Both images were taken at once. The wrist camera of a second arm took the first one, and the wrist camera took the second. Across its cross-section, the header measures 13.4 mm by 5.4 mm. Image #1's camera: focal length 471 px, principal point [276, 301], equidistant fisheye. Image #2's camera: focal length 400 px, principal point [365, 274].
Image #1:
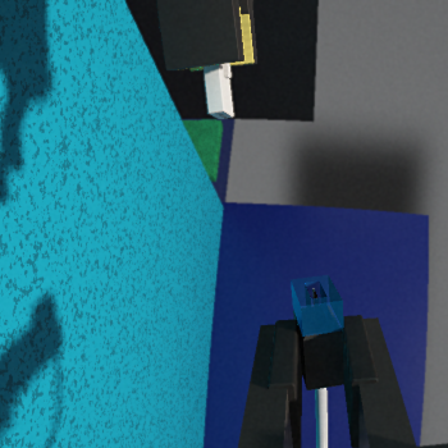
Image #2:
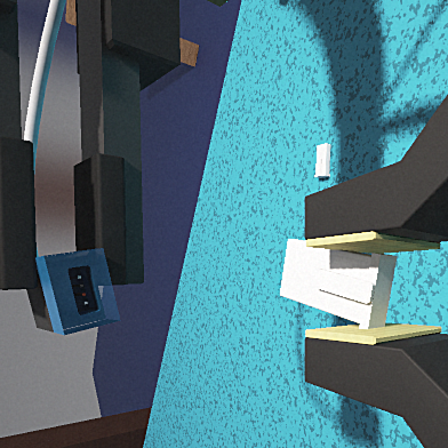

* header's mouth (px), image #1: [315, 289]
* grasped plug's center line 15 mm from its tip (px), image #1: [216, 69]
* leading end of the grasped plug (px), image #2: [291, 267]
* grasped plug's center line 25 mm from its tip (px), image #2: [378, 292]
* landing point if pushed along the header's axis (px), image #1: [244, 298]
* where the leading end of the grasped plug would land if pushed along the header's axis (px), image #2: [172, 274]

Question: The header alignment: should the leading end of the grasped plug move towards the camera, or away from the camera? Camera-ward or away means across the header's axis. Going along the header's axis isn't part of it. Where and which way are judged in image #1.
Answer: away

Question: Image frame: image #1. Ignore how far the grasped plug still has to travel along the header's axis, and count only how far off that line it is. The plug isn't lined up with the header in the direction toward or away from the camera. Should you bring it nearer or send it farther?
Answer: Farther
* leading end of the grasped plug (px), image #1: [221, 115]

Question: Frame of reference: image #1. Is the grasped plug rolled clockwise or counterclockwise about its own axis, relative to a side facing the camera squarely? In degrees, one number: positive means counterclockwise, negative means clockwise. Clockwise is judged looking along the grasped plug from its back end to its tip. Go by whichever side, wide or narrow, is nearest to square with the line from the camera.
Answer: -13

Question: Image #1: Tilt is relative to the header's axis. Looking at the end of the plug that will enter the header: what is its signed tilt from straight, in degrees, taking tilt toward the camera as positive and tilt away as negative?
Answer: 13°

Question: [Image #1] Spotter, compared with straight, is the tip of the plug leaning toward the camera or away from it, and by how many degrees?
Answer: Toward the camera, 13°

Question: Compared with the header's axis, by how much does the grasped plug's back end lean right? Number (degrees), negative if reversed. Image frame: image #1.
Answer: -1

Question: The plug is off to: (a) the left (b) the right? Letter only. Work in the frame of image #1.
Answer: a

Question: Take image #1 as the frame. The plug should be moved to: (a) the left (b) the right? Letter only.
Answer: b
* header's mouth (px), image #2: [84, 290]

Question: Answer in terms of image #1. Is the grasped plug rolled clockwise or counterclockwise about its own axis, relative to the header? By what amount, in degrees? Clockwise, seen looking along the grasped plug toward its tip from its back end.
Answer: clockwise, 13°
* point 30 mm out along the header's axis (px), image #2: [123, 289]
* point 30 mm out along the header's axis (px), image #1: [309, 204]
